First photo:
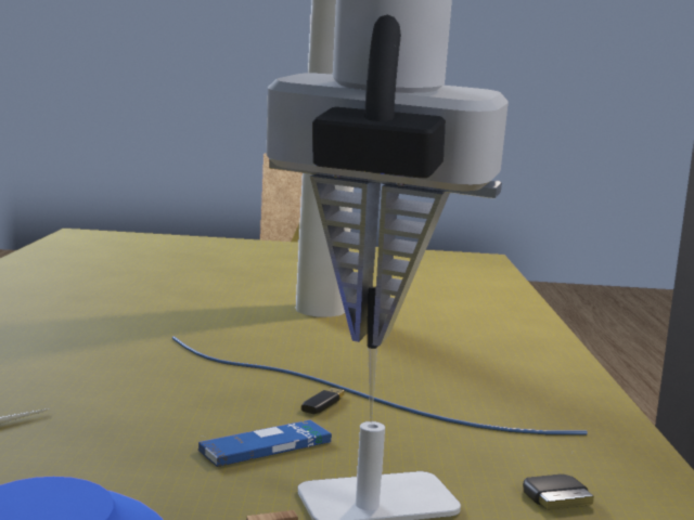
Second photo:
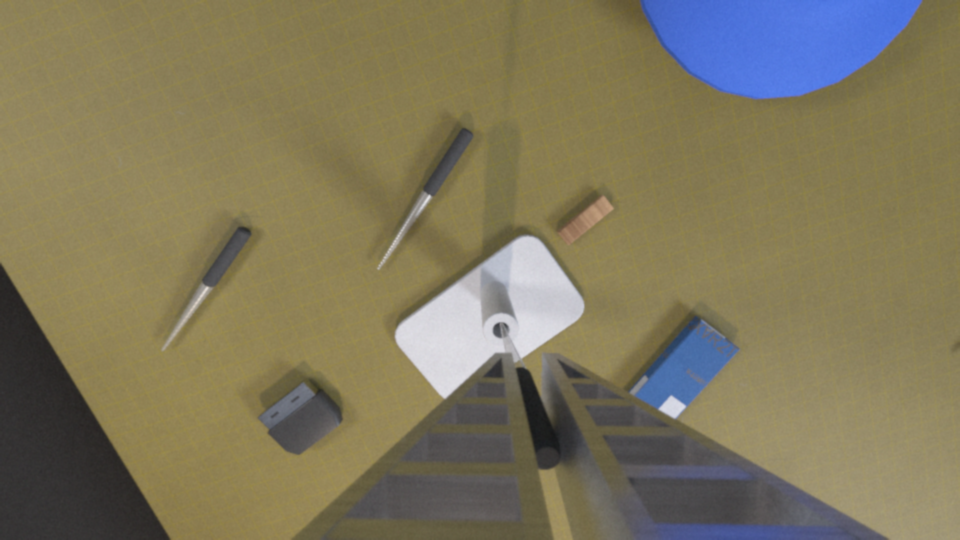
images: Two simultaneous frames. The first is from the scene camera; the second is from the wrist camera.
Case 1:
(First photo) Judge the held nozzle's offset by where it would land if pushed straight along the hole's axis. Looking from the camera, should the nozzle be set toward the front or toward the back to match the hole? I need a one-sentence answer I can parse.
It should be set toward the back.
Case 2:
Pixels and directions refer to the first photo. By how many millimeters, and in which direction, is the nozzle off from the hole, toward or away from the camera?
4.2 mm toward the camera
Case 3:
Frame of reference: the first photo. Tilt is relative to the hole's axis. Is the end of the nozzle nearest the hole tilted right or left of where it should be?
right
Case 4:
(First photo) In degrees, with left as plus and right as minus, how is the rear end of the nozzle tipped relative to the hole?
+2.5°
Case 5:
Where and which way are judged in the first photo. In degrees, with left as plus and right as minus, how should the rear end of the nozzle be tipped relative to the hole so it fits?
-2.5°
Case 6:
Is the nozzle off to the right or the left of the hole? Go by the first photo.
It's off to the left.
